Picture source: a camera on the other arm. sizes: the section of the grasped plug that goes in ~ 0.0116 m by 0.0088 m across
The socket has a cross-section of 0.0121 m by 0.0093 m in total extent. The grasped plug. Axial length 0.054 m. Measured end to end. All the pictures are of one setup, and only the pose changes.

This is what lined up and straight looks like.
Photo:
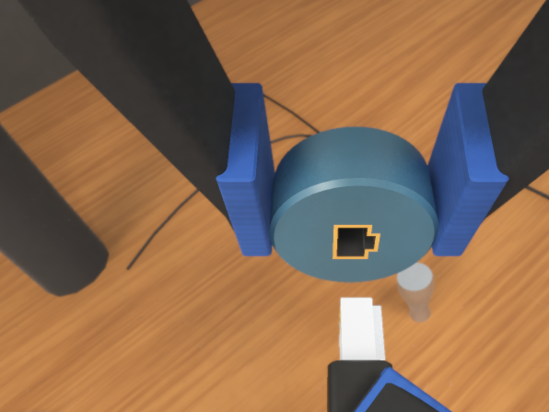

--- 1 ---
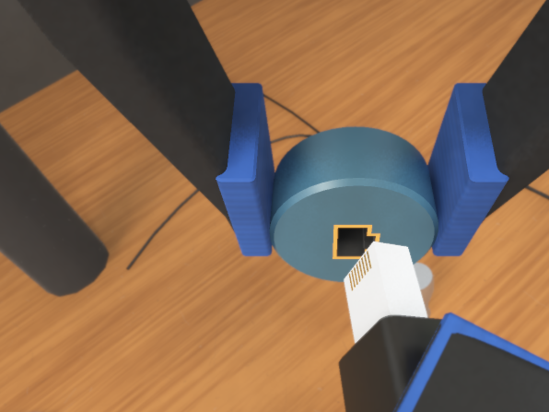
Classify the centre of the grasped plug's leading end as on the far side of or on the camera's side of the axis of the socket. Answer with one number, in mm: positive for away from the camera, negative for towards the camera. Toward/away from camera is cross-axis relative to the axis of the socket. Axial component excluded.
-24.8
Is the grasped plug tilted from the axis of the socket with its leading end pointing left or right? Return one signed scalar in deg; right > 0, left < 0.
-7
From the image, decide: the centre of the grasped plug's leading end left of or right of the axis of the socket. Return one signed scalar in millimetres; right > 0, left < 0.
4.4
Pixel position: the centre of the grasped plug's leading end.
(374, 262)
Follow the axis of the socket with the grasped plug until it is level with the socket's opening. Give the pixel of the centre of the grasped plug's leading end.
(367, 168)
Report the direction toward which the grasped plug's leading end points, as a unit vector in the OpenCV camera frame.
[-0.12, -0.80, 0.59]

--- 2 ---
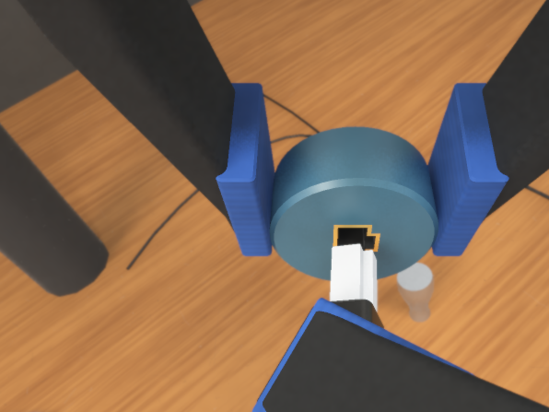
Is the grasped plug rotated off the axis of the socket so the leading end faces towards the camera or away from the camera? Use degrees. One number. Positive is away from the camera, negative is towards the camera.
-5
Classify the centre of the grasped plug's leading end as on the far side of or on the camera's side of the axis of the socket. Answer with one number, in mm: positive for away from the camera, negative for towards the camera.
0.0
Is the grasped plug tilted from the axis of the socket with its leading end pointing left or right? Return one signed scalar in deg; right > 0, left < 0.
3
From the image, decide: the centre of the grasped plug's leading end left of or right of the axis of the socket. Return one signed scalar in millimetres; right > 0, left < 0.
0.0
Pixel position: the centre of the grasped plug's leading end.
(352, 256)
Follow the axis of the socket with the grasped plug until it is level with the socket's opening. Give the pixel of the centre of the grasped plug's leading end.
(351, 242)
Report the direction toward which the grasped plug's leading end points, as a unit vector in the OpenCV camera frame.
[0.05, -0.86, 0.51]

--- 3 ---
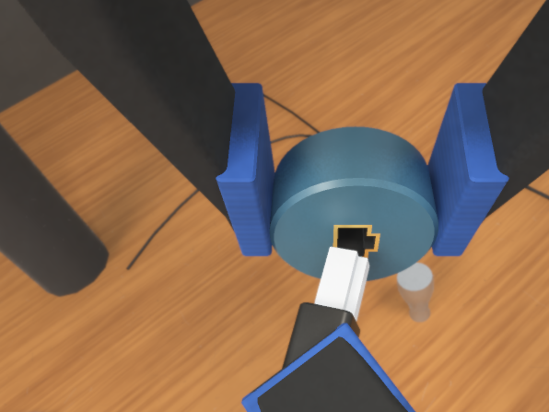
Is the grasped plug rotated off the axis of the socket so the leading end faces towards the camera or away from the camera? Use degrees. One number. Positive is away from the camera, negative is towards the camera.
-14
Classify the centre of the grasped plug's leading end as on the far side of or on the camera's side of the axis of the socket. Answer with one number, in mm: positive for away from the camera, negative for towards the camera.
2.3
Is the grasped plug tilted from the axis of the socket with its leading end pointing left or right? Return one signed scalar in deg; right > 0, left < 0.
16
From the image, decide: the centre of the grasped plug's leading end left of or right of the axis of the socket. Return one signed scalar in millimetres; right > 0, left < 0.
-1.3
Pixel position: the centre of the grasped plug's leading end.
(347, 257)
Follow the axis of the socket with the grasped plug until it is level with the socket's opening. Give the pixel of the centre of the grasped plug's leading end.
(346, 248)
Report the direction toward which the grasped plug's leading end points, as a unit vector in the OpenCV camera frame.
[0.25, -0.90, 0.35]

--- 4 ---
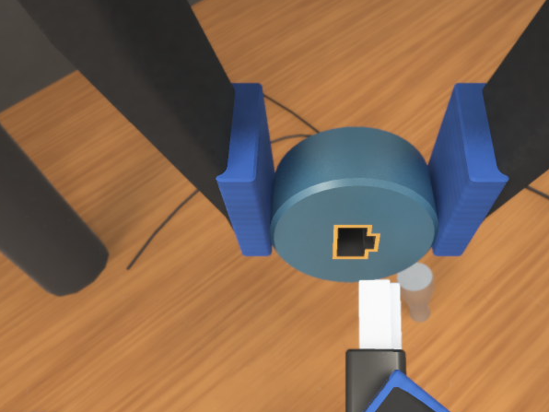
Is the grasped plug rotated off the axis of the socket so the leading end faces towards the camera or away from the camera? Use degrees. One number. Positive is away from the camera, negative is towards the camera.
-19
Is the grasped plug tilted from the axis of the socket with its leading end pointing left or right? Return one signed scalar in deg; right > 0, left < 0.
3
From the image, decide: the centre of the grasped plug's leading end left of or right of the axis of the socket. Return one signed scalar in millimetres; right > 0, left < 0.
4.9
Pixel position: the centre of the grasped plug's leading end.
(374, 285)
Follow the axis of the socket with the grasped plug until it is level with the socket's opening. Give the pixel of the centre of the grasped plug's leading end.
(371, 242)
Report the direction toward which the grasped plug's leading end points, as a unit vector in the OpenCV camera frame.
[0.02, -0.96, 0.29]

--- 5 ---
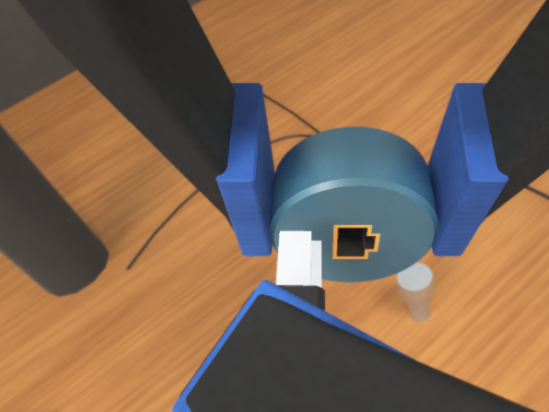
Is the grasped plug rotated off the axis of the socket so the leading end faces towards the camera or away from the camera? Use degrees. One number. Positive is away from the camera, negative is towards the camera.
0
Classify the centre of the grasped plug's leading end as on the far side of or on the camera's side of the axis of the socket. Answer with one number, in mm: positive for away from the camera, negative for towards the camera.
-8.8
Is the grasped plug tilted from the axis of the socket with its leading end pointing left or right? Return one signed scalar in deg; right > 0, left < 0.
0
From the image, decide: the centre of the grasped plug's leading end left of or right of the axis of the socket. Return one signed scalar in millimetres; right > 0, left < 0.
-12.8
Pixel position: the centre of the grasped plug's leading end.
(296, 246)
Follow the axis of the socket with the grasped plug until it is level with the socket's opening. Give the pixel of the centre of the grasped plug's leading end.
(297, 220)
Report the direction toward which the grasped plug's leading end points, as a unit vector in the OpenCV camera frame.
[0.00, -0.80, 0.60]

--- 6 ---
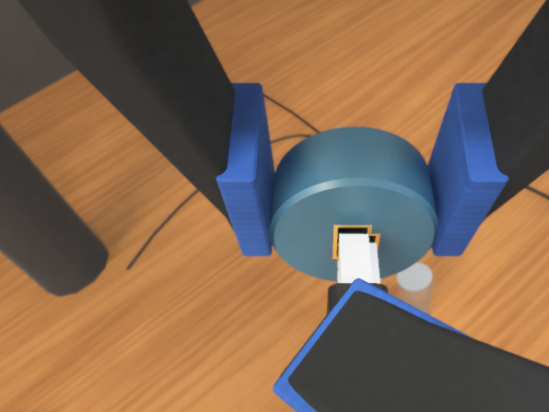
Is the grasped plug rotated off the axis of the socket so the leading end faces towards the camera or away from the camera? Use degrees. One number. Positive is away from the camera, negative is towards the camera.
1
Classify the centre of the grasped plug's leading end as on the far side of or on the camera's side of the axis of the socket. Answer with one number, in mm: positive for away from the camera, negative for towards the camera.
-1.7
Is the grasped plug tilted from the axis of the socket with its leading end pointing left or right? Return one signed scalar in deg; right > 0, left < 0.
0
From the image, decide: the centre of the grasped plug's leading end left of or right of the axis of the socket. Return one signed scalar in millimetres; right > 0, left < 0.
0.1
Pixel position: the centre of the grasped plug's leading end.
(352, 248)
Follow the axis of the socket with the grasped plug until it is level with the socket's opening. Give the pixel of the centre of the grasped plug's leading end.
(351, 238)
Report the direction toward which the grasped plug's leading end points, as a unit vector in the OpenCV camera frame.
[-0.01, -0.80, 0.60]

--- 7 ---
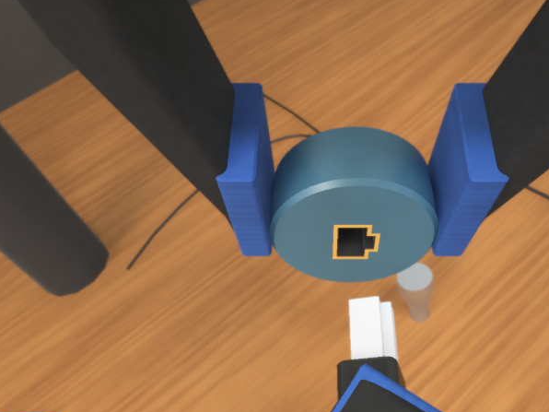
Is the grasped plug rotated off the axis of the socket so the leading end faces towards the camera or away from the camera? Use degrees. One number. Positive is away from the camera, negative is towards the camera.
-2
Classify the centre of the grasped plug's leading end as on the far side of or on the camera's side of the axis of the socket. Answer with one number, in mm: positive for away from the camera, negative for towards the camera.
4.8
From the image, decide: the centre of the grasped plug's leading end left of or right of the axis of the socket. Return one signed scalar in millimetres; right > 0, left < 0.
3.1
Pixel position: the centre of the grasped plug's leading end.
(368, 308)
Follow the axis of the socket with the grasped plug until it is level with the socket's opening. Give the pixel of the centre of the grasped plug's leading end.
(364, 253)
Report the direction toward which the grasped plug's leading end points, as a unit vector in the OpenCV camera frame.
[0.00, -0.83, 0.56]
